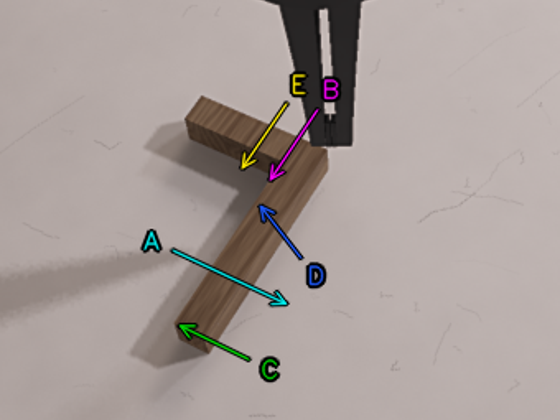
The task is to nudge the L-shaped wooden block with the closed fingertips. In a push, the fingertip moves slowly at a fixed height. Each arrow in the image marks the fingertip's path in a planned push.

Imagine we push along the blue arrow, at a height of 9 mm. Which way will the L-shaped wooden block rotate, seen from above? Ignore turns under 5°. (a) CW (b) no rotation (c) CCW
b
